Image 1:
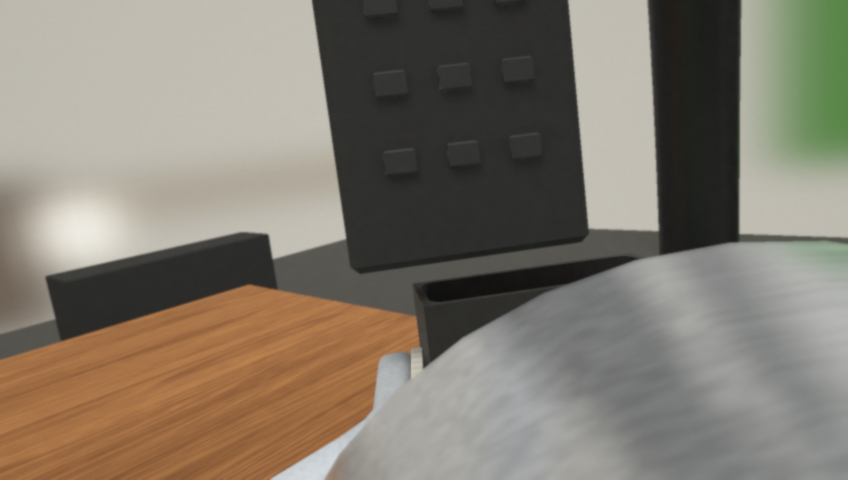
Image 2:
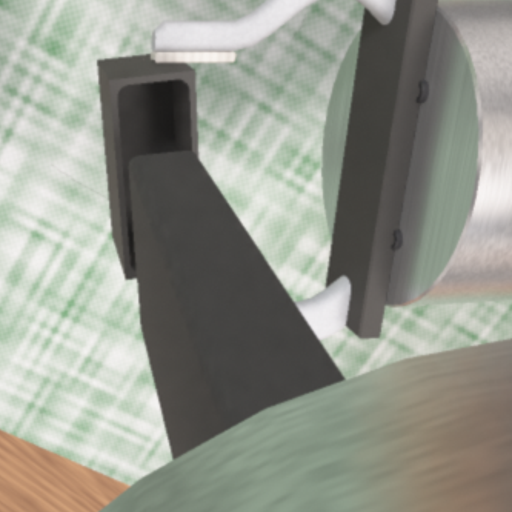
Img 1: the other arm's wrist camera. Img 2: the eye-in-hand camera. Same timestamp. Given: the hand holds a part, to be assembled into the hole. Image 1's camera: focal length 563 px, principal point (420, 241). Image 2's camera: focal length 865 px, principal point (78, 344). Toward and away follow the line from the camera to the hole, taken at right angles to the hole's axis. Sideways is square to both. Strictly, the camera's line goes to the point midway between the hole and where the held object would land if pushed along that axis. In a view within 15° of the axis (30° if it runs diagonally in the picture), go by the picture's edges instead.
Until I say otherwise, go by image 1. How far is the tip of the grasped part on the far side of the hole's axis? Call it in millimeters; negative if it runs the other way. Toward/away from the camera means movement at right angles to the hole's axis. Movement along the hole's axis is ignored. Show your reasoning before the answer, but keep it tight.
Image 1: tip at (466, 253), hole at (538, 277)
Image 2: tip at (167, 244), hole at (158, 180)
Let g be the gap along the axis, d the offset away from image 1's camera, and s the offset to the right in image 1
s ≈ -12.2 mm
In image 1 it looks 5.1 mm out along the axis: 0.97 g + 0.23 d + 0.01 s = 5.1
In image 2 it looks -5.1 mm across the axis (right is positive): -0.78 d + 0.63 s = -5.1
Solving: g = 6.2 mm, d = -3.3 mm
So: -3.3
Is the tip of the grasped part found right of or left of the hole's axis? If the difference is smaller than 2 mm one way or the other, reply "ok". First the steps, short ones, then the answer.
Tip at (466, 253), hole at (538, 277)
Gap along the axis ≈ 6.1 mm
Pushed straight in, it lands at (470, 286)
Its miss has a component of 68.7 px left
Scale that way ≈ 5.65 px/mm
Offset = 68.7 / 5.65 = 12.2 mm
So: left
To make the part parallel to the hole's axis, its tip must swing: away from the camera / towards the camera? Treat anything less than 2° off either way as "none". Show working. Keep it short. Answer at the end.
If it were straight, the part would be seen about 80° from end-on
It's seen about 81° from end-on
Its tail end leans 81 - 80 = 1° away from the camera, so its tip points towards the camera
So: none
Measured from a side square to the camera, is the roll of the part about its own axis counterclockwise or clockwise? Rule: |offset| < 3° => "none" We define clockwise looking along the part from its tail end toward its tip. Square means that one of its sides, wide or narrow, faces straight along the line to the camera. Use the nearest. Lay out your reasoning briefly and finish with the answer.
Across its tip, its midline runs from (358, 268) to (570, 238)
Square to the camera, that would run from (360, 265) to (576, 240)
So it's rolled about 10° counterclockwise
So: counterclockwise
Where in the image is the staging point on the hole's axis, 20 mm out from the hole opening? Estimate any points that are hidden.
(528, 165)
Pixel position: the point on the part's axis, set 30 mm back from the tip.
(446, 78)
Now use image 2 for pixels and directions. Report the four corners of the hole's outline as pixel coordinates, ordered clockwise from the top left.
(116, 86), (189, 77), (197, 266), (130, 274)
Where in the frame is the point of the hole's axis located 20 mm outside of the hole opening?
(173, 207)
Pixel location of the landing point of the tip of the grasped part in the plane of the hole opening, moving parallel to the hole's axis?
(162, 236)
